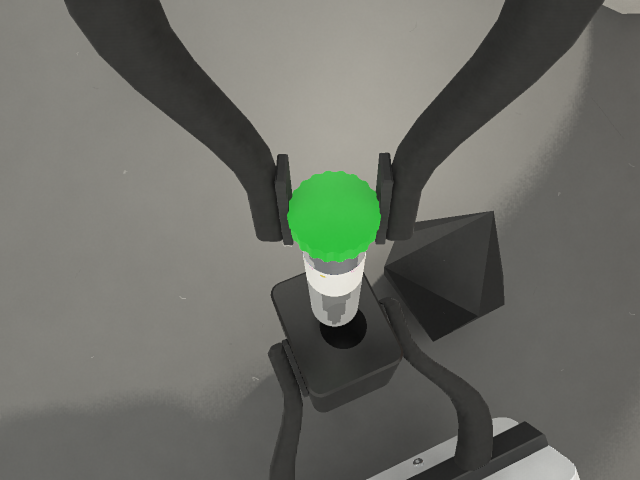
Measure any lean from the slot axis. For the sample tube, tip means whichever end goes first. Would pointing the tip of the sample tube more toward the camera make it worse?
No
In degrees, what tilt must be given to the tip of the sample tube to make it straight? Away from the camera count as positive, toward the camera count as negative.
-2°
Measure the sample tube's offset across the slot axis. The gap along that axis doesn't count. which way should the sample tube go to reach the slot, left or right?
right
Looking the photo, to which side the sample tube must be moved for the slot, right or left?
Right
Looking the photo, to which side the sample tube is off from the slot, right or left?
Left
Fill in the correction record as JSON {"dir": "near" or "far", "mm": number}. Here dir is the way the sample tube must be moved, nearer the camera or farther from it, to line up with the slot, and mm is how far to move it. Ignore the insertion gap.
{"dir": "near", "mm": 4.7}
